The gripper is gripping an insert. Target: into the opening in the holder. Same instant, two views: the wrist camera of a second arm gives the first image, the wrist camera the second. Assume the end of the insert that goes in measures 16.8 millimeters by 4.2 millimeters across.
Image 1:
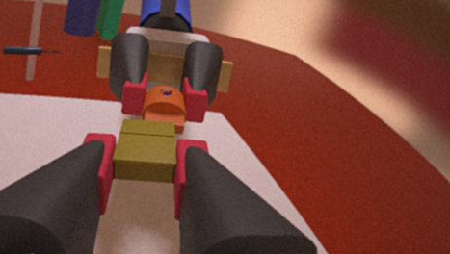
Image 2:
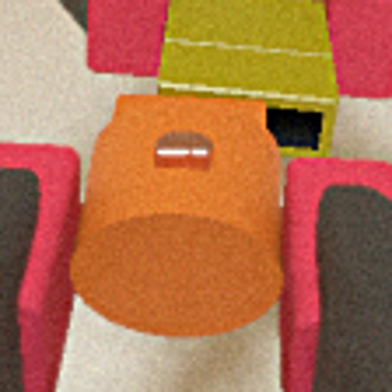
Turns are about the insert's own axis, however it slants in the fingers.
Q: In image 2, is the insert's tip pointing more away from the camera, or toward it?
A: Away

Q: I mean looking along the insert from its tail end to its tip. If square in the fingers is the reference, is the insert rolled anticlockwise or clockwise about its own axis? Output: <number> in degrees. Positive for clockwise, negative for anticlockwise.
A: 0.0
